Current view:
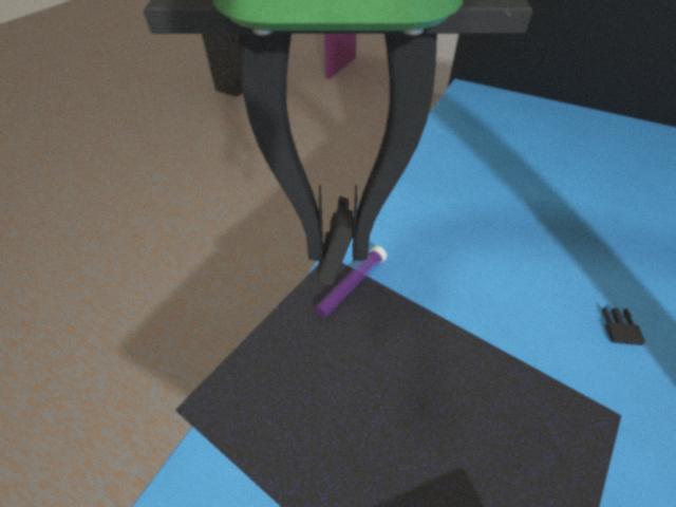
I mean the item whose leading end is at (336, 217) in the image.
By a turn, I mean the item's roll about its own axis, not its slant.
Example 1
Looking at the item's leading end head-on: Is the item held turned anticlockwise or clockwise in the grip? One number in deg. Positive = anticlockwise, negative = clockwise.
19
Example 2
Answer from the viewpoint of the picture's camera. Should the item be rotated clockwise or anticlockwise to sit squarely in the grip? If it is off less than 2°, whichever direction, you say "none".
Anticlockwise
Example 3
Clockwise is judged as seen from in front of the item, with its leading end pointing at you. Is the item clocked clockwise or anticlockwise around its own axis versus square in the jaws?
Anticlockwise
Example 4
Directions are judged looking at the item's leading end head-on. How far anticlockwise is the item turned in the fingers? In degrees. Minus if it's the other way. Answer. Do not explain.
19
